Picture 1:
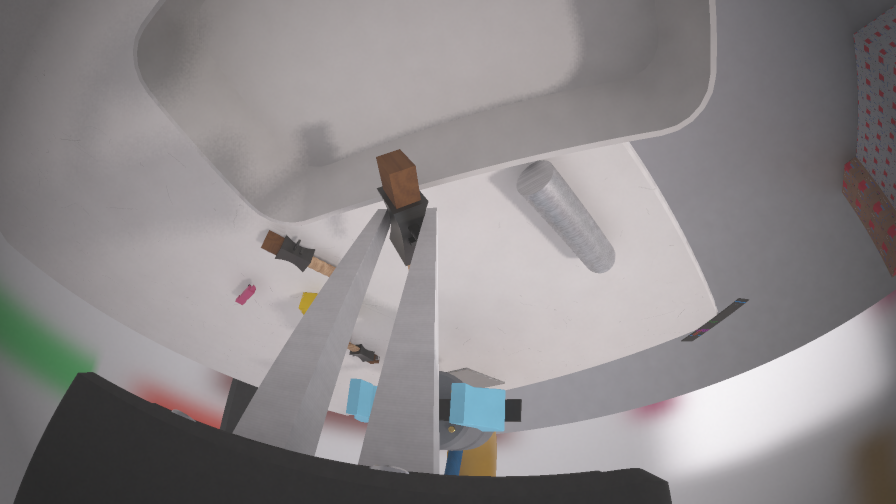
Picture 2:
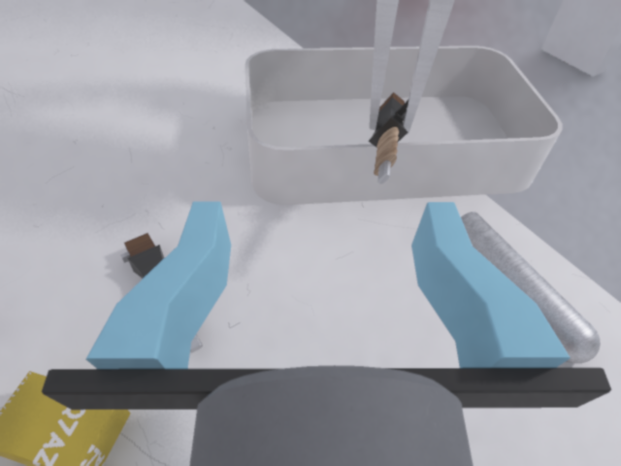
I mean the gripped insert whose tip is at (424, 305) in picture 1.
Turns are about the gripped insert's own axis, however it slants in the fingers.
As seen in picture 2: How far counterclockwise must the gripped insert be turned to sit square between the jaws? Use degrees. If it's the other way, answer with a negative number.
32
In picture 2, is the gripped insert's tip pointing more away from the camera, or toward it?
Toward
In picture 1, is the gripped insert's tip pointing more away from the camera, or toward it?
Away
